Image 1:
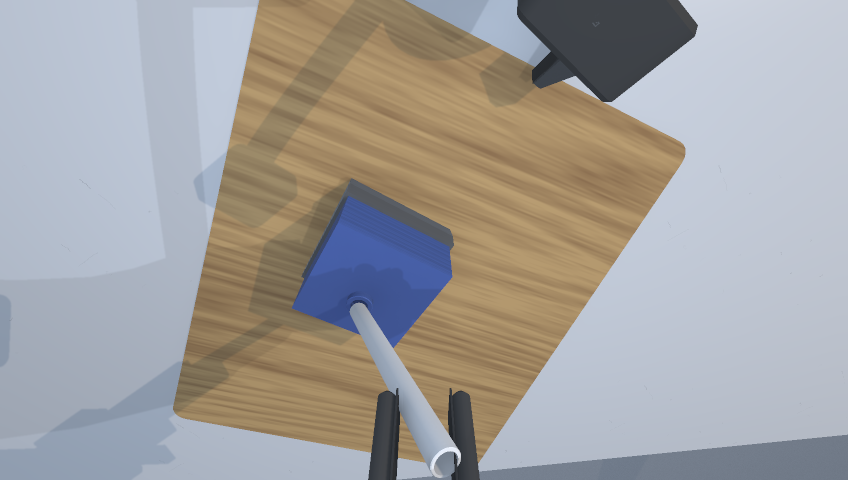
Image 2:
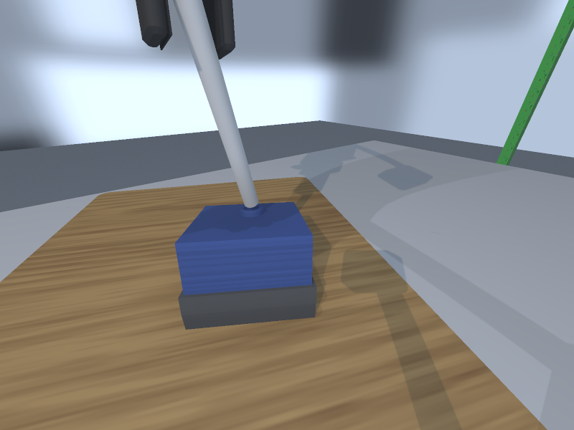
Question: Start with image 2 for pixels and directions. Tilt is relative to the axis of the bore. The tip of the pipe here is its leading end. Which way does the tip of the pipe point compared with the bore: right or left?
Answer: Right

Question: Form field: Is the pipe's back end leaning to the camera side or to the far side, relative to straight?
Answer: The back end leans 29° to the camera side.

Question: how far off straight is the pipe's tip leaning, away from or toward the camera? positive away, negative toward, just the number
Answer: +29°
